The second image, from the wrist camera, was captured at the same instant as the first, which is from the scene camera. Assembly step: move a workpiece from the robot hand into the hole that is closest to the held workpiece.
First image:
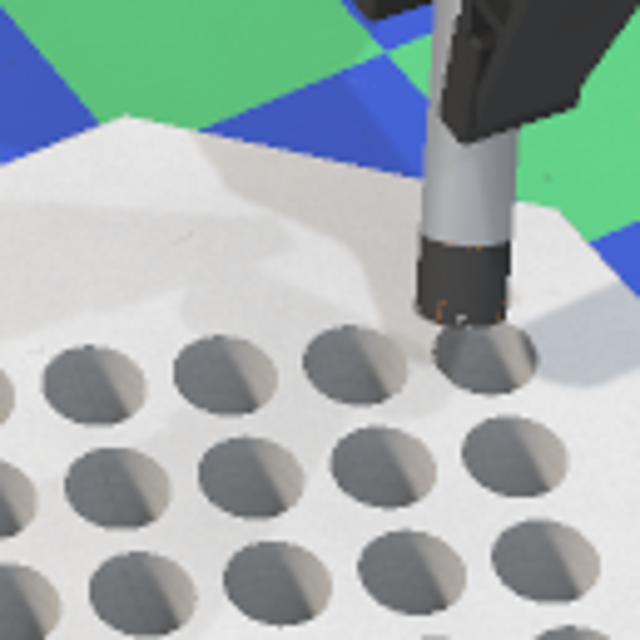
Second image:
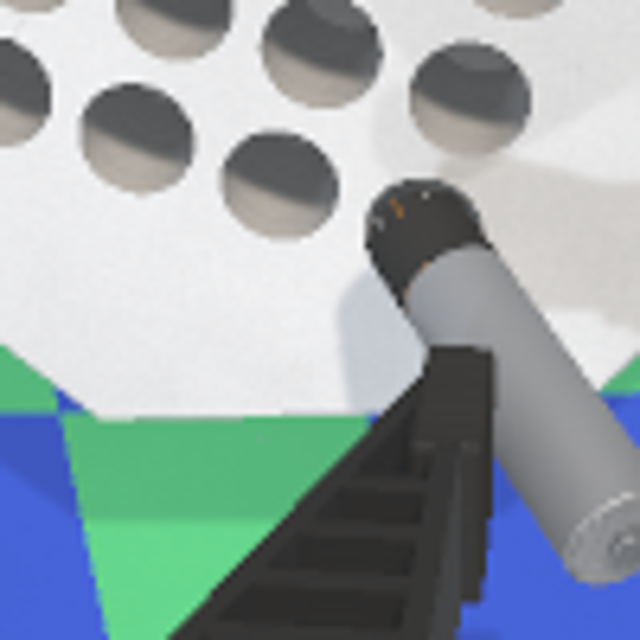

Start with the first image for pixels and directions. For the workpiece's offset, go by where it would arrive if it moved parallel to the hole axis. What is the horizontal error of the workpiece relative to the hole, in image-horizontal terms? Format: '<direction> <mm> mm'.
left 3.7 mm
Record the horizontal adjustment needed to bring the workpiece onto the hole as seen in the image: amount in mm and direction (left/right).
3.7 mm right
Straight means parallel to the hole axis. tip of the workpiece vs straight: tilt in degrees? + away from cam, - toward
-30.4°
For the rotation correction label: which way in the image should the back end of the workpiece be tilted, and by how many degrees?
Right, 6.8°
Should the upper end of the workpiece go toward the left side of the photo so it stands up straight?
No
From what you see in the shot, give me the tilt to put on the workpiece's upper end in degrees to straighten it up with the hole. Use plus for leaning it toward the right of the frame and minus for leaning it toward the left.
6.8°
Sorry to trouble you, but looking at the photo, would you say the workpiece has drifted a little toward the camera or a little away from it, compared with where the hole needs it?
toward
